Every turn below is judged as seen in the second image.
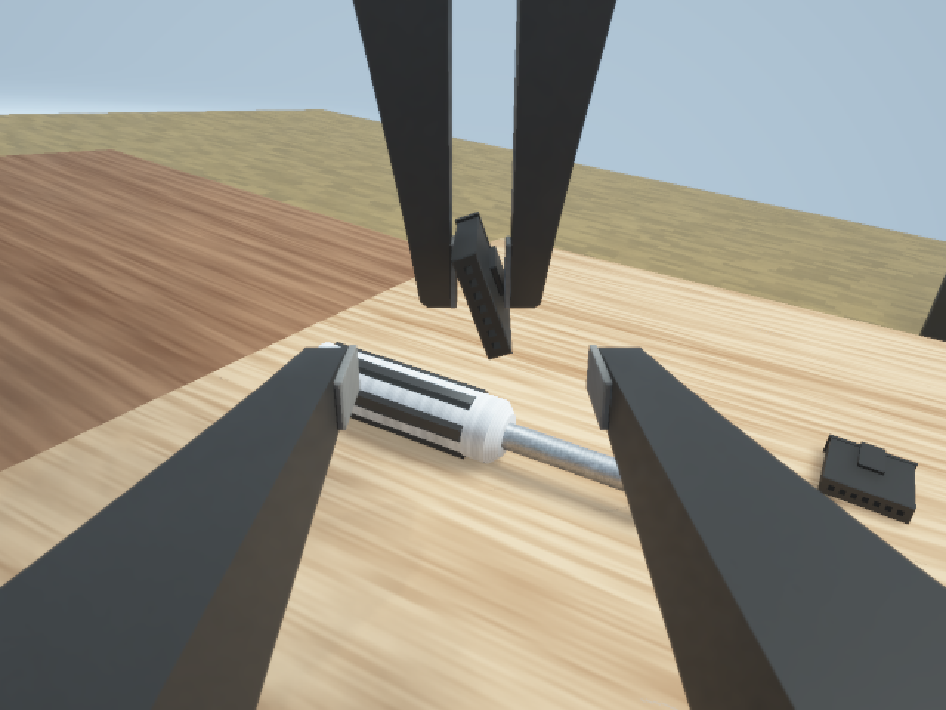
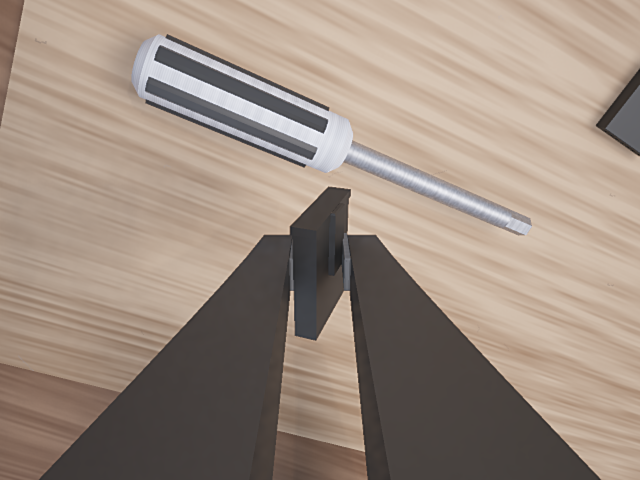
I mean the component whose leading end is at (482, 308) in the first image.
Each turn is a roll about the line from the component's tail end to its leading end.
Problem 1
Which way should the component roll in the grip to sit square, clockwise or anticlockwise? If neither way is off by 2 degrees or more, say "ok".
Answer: Anticlockwise

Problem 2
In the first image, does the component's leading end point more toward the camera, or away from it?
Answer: Toward

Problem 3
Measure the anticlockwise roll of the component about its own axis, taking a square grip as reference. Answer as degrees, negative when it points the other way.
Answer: -20
